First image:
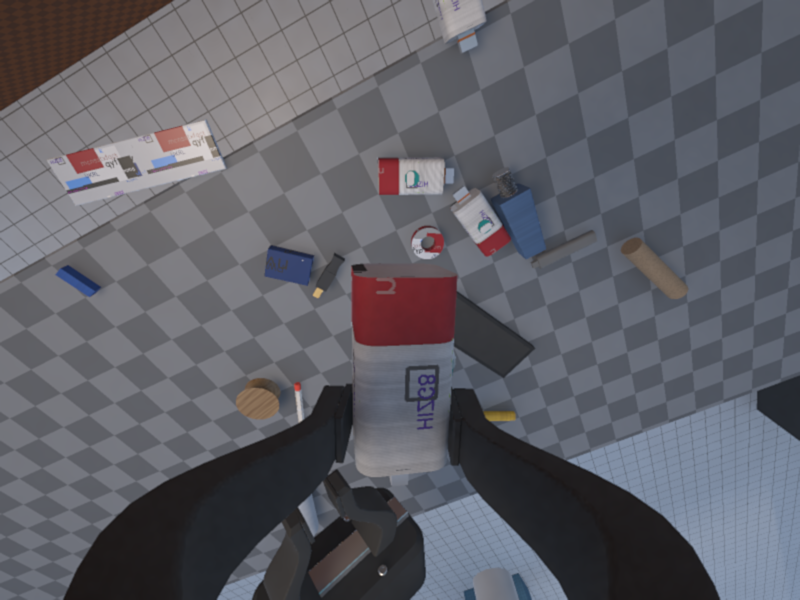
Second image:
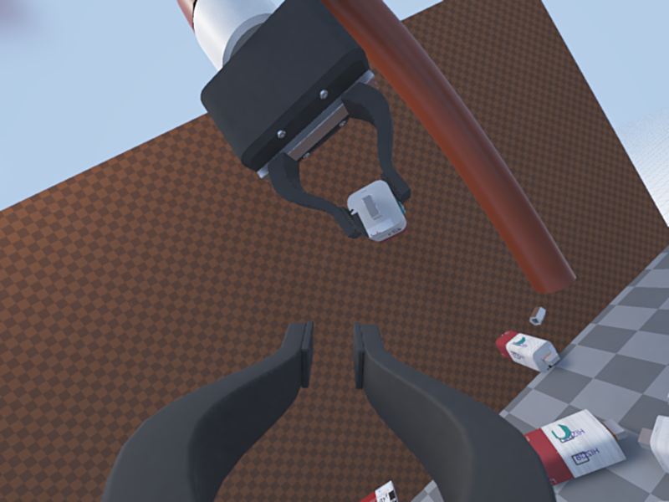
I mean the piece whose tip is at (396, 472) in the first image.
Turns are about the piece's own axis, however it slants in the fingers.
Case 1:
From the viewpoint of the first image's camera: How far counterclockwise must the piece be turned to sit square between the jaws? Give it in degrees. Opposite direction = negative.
-11

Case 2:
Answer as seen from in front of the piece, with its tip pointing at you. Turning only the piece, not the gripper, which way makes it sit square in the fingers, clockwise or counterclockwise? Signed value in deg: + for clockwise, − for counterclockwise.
-11

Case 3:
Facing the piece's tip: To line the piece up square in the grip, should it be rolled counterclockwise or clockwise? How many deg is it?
11° counterclockwise

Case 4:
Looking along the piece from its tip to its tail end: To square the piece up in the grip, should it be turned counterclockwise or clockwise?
Counterclockwise

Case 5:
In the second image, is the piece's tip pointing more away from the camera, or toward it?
Toward
